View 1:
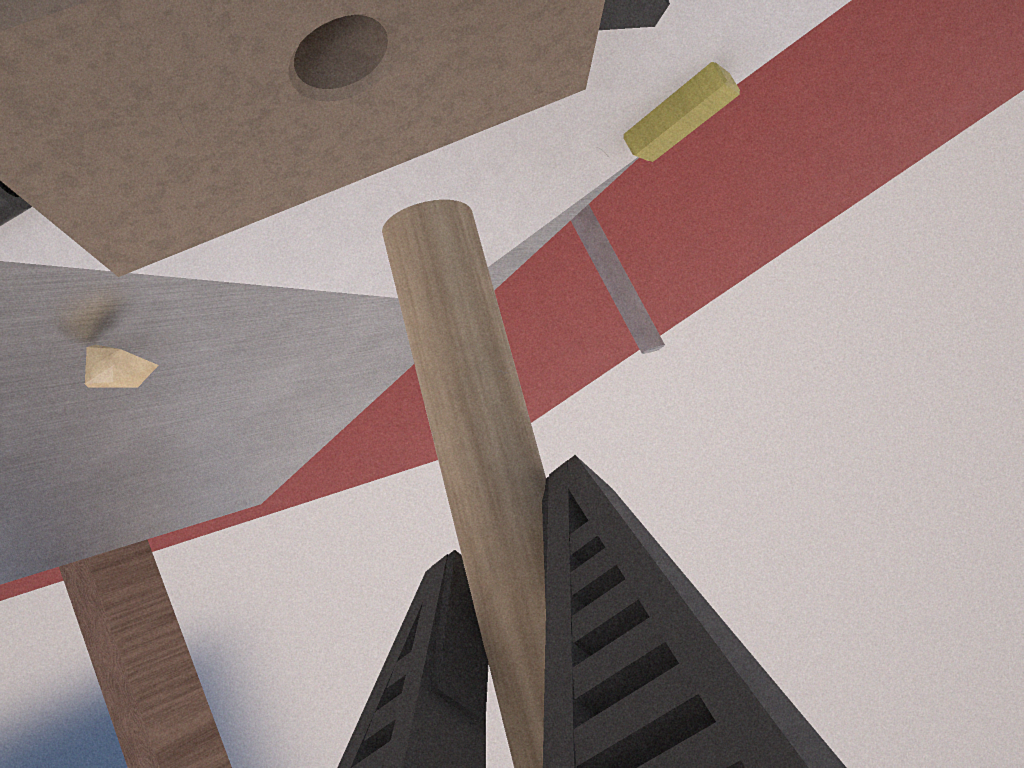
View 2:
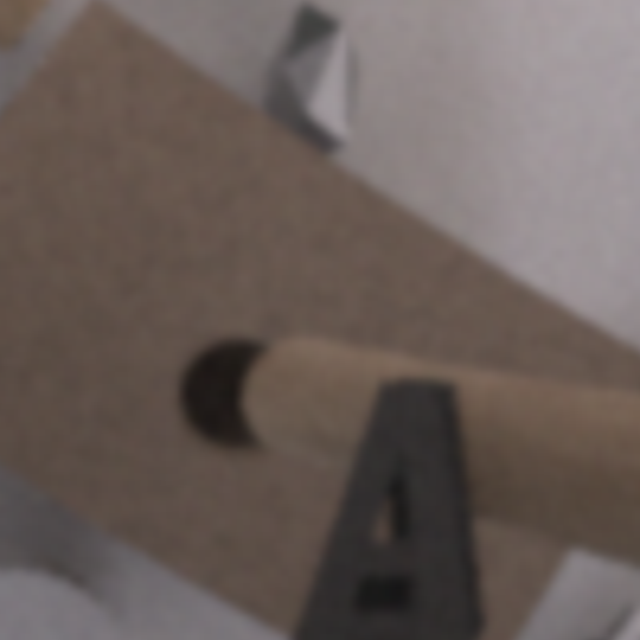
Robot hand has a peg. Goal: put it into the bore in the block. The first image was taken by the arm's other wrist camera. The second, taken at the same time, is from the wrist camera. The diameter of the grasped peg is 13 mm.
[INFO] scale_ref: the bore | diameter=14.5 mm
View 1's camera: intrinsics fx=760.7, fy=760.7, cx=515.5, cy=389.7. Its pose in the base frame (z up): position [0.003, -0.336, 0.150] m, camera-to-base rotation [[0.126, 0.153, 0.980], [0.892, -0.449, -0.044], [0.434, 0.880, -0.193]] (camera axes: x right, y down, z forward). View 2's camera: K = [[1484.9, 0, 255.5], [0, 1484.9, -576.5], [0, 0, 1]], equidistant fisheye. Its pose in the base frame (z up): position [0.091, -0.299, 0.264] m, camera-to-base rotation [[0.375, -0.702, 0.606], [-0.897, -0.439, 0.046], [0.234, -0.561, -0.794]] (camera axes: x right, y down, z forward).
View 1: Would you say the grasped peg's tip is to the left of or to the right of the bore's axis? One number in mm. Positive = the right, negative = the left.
0.3
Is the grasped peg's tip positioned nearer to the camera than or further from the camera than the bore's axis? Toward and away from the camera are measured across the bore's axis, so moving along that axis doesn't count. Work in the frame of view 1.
Further
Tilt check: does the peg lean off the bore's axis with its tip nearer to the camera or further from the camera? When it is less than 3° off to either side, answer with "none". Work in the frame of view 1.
none
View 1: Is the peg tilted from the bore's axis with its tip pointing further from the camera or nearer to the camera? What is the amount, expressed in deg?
1° further
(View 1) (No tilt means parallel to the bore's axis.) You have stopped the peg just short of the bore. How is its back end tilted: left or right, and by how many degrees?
Left, 11°
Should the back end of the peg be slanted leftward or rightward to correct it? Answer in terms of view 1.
It should be slanted rightward.
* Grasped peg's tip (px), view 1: [427, 223]
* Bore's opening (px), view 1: [345, 60]
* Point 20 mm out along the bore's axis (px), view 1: [400, 173]
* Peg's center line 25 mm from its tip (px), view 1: [471, 391]
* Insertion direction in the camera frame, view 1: [-0.43, -0.88, 0.19]
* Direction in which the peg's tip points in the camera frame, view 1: [-0.26, -0.94, 0.21]
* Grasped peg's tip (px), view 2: [301, 395]
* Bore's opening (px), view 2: [239, 394]
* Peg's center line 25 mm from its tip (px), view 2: [415, 427]
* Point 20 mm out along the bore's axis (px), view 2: [281, 400]
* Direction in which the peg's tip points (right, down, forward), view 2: [-0.38, 0.45, 0.81]
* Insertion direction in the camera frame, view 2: [-0.23, 0.56, 0.79]
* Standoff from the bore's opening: 28.2 mm
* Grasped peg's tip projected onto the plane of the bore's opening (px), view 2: [240, 387]
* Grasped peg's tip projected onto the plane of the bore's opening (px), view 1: [348, 63]
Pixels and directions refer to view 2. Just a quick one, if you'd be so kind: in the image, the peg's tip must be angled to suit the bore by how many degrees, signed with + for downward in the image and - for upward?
+6°
